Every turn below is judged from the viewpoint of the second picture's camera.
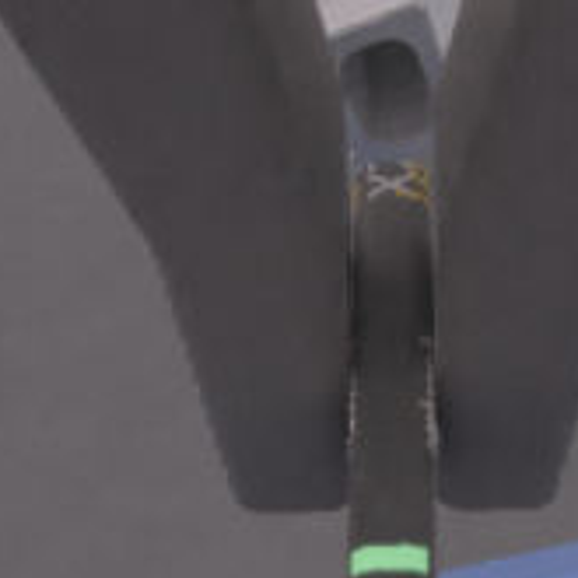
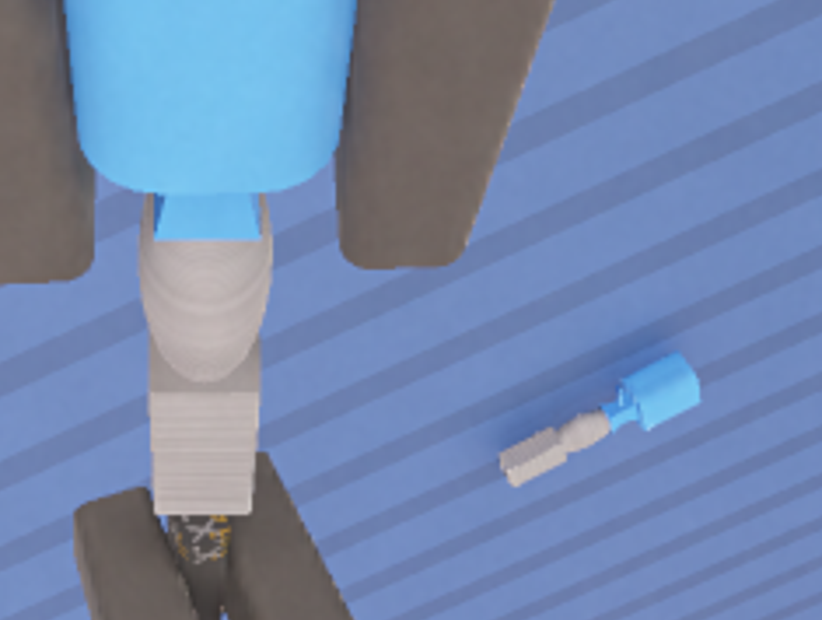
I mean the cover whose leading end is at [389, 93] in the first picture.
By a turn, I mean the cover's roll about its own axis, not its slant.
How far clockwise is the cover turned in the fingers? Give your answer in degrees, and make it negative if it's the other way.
+0.3
